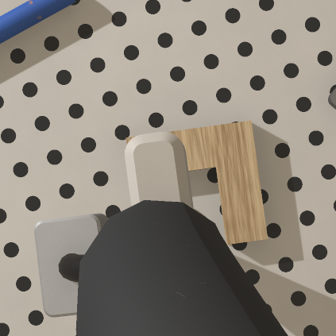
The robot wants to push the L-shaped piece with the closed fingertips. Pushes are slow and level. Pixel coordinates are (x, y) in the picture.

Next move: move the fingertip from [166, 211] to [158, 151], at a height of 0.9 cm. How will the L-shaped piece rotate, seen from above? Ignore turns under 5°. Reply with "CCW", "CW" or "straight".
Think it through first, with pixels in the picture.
In the picture, it goes mostly up.
The center of mass is at [210, 170].
The push's line passes left of the center of mass.
Pushing up, left of the center of mass, turns it clockwise.
Answer: CW
